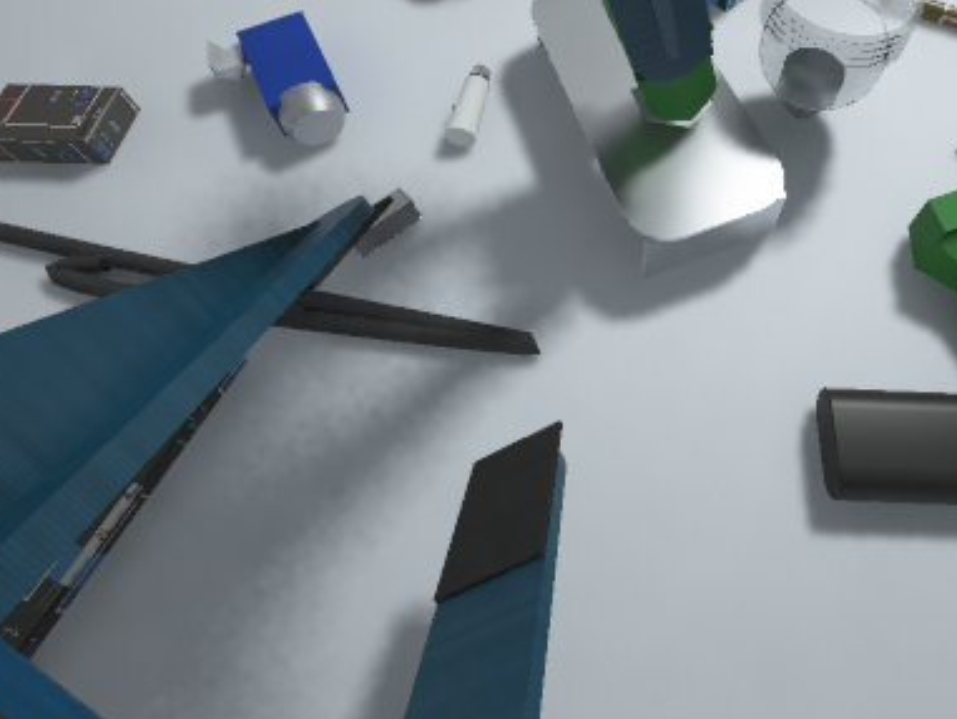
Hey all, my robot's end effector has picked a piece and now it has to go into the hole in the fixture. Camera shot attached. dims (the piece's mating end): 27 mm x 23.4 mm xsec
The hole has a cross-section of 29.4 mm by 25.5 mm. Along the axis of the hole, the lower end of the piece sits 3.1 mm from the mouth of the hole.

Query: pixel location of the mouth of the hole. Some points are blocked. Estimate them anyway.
(672, 95)
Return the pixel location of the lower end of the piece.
(681, 100)
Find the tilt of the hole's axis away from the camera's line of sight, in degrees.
41°
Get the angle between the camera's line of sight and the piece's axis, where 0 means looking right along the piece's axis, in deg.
40°
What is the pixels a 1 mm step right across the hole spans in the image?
2.9
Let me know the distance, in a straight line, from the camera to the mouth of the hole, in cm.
23.0 cm
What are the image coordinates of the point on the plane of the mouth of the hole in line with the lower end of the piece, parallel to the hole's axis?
(680, 106)
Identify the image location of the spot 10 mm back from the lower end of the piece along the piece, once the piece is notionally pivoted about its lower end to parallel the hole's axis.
(684, 80)
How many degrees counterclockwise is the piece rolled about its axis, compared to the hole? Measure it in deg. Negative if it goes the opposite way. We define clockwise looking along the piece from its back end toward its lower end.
-4
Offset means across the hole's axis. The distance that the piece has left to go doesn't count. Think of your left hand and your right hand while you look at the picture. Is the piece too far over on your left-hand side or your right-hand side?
It's too far over on the right-hand side.
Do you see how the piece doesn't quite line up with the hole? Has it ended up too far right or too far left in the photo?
It's ended up too far right.
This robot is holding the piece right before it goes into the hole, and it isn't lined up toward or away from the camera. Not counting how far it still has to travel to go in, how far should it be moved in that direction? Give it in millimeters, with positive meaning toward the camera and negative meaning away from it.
-4.5 mm
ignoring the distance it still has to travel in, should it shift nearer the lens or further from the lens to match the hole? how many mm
further from the lens, 4.5 mm
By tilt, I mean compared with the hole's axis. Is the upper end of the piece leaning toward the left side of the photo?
Yes
